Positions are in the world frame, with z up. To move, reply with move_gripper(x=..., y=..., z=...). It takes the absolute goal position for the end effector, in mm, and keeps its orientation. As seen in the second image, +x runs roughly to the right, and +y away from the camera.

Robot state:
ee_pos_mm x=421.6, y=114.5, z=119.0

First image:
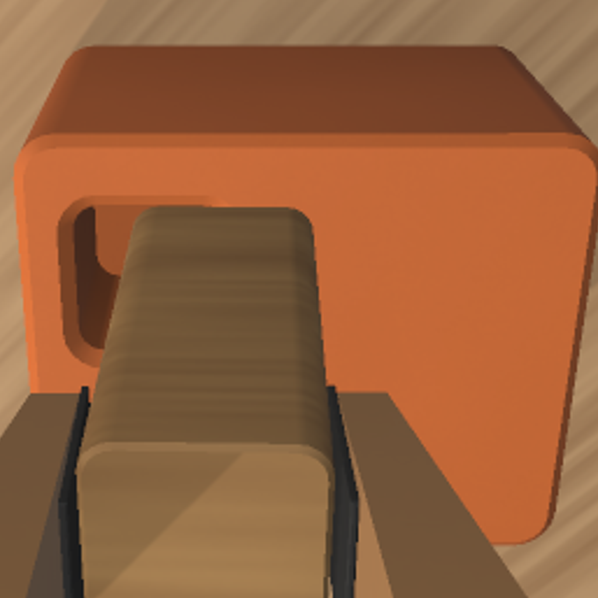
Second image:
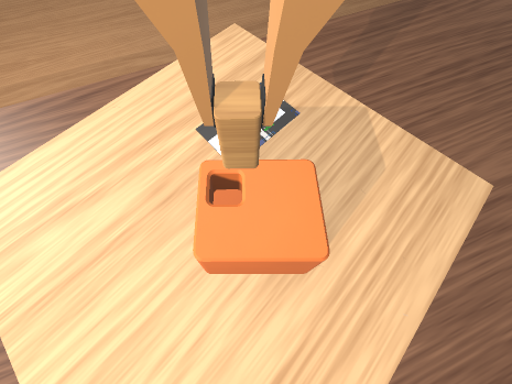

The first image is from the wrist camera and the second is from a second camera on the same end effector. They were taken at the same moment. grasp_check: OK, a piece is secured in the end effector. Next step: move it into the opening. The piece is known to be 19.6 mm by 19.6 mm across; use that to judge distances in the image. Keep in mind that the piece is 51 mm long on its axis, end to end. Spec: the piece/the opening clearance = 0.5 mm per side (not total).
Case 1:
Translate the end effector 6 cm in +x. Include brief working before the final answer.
Now at x=421.6, y=114.5, z=119.0
Move by x=60.0, y=0.0, z=0.0
x: 421.6 + 60.0 = 481.6
y: 114.5 + 0.0 = 114.5
z: 119.0 + 0.0 = 119.0
Answer: move_gripper(x=481.6, y=114.5, z=119.0)

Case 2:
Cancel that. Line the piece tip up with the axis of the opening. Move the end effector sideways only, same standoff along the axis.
move_gripper(x=412.1, y=104.8, z=119.0)
